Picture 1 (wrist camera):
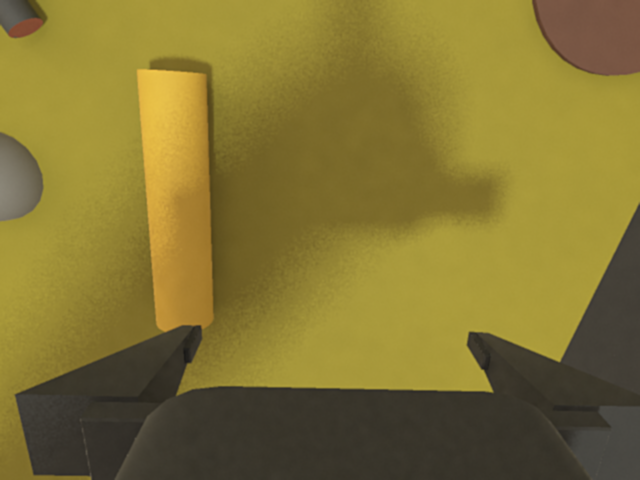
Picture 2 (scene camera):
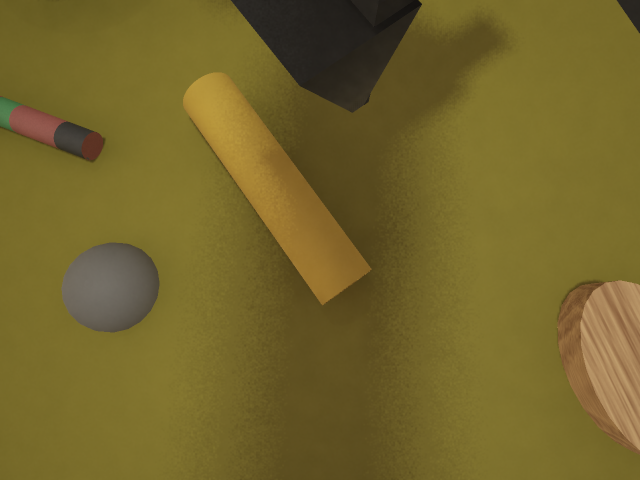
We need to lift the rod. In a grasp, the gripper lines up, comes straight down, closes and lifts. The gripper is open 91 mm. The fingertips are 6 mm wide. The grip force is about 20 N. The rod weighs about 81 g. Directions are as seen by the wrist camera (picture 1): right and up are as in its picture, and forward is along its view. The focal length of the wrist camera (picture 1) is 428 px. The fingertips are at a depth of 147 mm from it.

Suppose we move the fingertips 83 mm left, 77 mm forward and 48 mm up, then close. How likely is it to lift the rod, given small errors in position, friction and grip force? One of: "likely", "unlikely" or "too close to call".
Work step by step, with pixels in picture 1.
Open fingertips: (83, 208) and (259, 213)
Their height above the table: 9 mm
Way in: clear.
The fingers overlap it by 22 mm from their tips.
Width at the pads: 29 mm
Once gripped, the pads press on it head-on.
Weight: about 81 g
Center of mass: (179, 207), 4 mm horizontally from the middle of where it's gripped
The pads can hold that.
Answer: likely

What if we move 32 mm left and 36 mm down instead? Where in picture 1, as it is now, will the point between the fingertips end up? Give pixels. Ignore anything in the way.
(241, 438)

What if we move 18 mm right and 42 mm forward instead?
(374, 313)

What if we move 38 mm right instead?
(447, 334)

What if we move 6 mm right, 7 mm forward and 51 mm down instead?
(351, 470)

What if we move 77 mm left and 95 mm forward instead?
(193, 297)

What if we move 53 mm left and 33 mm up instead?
(182, 238)

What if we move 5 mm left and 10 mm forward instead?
(320, 328)

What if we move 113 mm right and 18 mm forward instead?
(627, 324)
